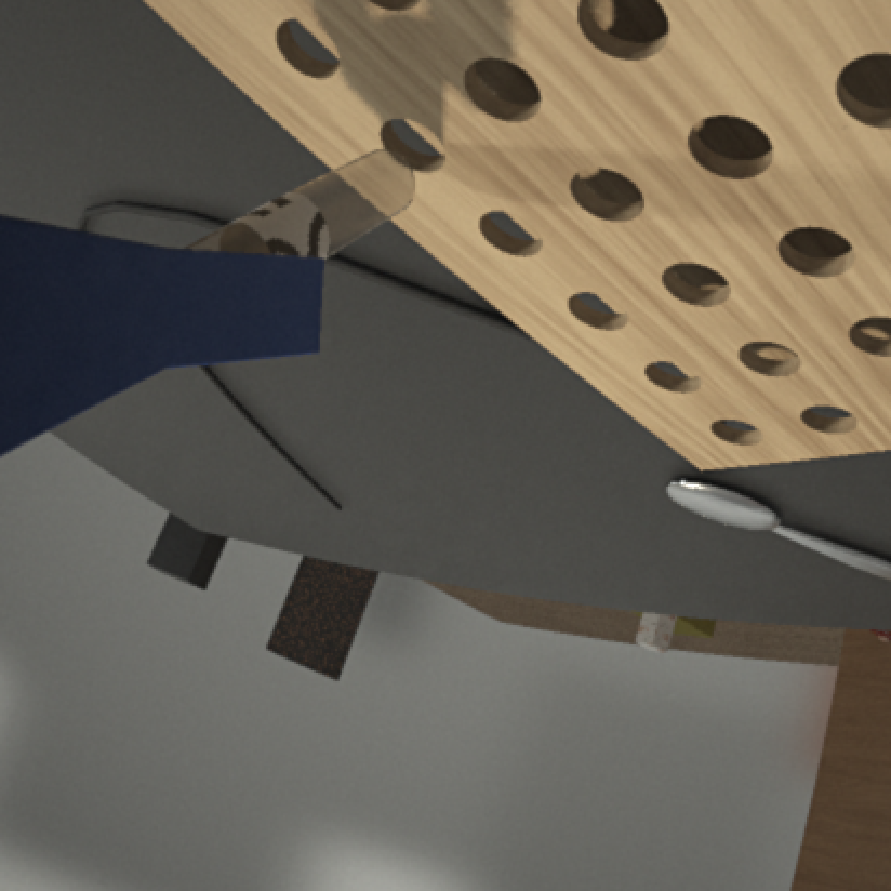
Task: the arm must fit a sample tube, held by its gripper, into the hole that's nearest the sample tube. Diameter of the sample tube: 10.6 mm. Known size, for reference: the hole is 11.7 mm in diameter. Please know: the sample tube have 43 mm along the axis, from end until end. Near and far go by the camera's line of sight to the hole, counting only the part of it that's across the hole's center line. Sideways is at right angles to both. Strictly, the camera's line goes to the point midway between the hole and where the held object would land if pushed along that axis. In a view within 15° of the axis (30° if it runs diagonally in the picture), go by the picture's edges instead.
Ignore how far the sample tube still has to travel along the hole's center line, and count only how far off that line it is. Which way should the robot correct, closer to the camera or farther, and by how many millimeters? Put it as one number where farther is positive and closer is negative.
-3 mm
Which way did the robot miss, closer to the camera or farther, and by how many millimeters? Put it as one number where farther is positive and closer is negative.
+3 mm
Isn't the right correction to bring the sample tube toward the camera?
Yes
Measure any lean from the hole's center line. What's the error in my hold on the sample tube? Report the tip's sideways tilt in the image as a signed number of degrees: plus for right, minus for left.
20°
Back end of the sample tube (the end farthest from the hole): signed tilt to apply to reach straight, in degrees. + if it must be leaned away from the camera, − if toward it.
18°
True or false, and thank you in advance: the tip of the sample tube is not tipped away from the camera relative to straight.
False
